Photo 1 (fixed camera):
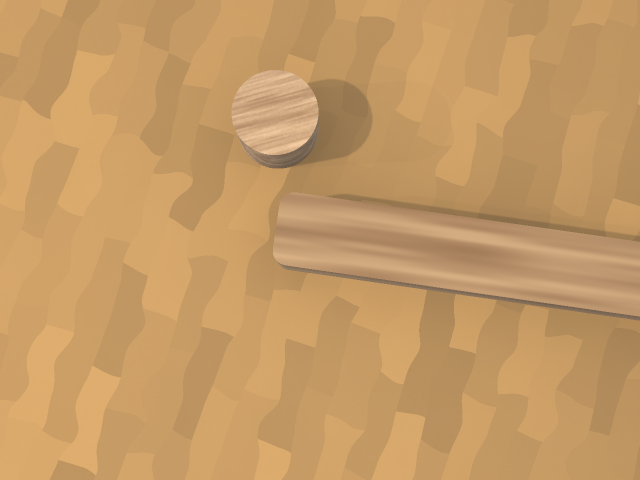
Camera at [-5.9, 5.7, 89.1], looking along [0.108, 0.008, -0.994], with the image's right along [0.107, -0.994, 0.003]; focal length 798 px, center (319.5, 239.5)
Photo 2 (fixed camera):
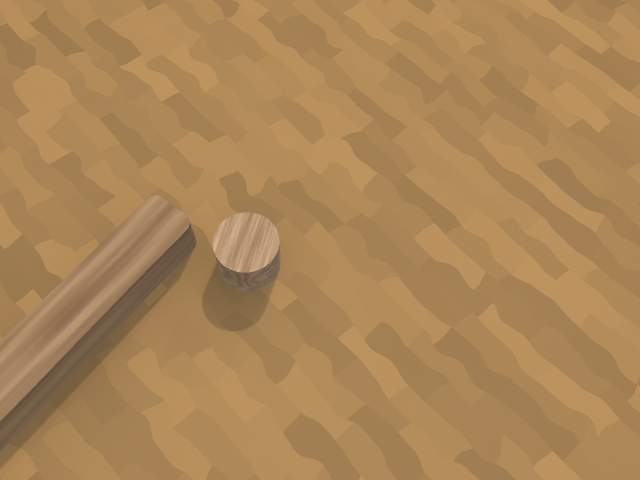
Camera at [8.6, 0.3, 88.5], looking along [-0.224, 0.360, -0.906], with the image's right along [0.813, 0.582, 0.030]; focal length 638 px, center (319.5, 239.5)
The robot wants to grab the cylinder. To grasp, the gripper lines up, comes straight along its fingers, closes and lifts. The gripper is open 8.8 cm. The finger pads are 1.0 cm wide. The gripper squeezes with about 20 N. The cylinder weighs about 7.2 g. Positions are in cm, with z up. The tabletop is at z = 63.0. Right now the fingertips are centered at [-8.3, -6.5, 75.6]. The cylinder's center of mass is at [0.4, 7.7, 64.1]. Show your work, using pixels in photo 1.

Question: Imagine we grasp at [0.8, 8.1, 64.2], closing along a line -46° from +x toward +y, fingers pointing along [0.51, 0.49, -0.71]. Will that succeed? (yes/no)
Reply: Open fingertips: [154, 193] and [373, 27]
Their height above the table: 1.2 cm
Way in: clear.
The fingers overlap it by 1.9 cm from their tips.
Width at the pads: 2.6 cm
Once gripped, the pads press on it head-on.
Weight: about 7.2 g
Center of mass: [276, 121]
The pads can hold that.
Answer: yes
